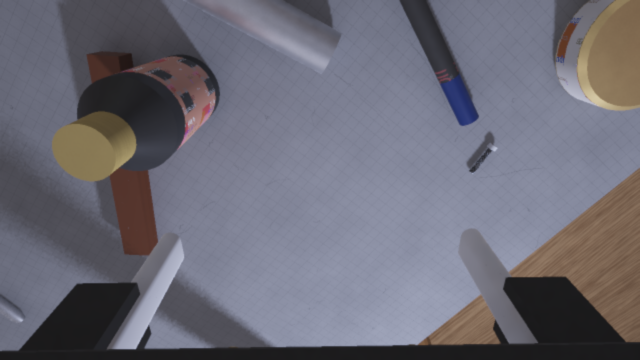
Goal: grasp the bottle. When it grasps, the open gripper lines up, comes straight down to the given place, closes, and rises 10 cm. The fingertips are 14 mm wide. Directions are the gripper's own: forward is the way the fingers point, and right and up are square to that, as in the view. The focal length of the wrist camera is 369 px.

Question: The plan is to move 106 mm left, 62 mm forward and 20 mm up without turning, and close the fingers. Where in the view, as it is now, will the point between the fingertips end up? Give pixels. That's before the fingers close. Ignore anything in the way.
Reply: (109, 142)

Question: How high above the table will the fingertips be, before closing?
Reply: 124 mm

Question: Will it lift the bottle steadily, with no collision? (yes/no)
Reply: yes

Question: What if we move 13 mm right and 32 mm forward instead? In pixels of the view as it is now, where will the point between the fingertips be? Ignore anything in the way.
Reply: (348, 202)

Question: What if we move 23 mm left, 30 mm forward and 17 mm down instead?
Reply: (272, 237)

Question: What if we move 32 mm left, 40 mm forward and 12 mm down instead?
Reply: (254, 217)

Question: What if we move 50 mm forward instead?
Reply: (320, 185)

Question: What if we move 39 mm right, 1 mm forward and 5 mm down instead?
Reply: (421, 250)

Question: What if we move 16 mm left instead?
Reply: (277, 244)

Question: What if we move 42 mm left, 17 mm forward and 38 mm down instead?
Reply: (230, 291)

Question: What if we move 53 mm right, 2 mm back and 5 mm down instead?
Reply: (462, 255)
